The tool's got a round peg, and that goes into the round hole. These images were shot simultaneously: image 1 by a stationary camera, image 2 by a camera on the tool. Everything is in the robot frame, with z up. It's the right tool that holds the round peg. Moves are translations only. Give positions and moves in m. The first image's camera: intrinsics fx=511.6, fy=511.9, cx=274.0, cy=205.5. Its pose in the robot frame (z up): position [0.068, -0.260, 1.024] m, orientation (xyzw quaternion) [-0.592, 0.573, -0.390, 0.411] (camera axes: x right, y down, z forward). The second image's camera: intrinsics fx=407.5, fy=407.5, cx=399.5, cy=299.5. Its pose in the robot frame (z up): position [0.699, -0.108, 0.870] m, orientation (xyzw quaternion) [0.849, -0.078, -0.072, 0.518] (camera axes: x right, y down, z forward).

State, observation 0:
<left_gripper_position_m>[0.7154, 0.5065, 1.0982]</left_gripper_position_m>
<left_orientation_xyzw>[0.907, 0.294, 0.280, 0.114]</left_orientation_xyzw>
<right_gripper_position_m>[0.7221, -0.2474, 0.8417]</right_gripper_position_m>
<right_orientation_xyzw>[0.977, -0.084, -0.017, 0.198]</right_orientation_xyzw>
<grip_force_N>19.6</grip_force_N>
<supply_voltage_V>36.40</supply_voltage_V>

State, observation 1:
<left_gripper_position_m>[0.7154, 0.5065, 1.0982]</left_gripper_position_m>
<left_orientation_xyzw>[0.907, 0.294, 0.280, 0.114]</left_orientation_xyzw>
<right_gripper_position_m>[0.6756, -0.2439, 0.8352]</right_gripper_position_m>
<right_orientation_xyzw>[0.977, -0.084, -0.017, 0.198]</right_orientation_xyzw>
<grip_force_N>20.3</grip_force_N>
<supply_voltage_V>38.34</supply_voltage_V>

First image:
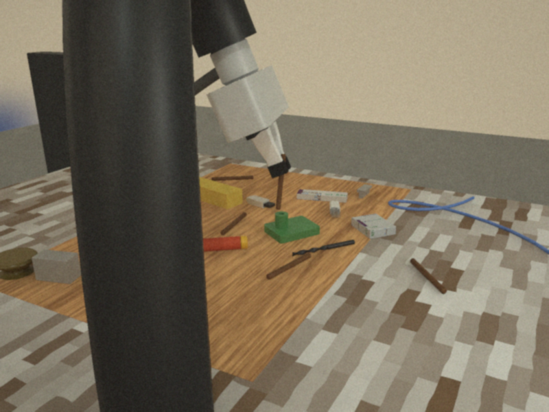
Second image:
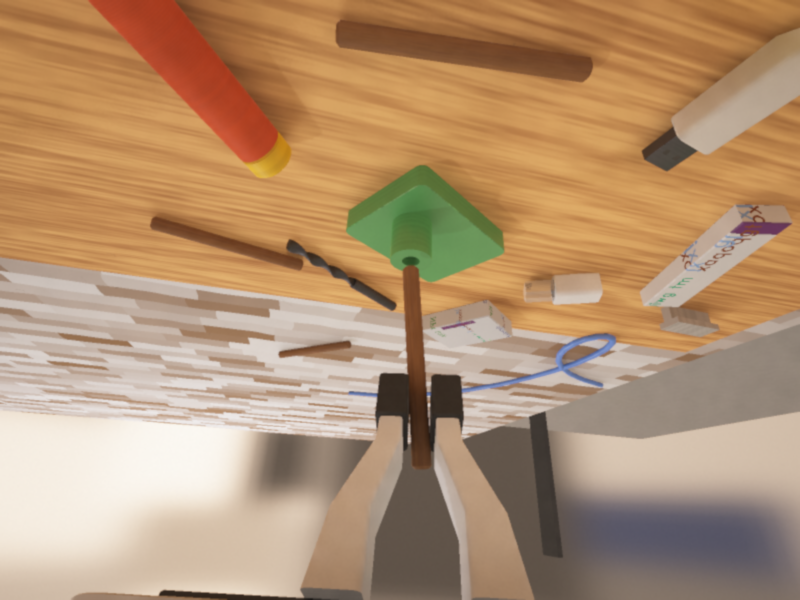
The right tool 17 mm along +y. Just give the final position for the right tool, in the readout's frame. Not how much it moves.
[0.6756, -0.2269, 0.8352]
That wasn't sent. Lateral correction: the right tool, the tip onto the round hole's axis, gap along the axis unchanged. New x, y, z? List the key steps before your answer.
Now at [0.6756, -0.2439, 0.8352]
Move by [-0.0008, -0.0044, 0.0000]
x: 0.6756 - 0.0008 = 0.6748
y: -0.2439 - 0.0044 = -0.2483
z: 0.8352 + 0.0000 = 0.8352
Answer: [0.6748, -0.2483, 0.8352]
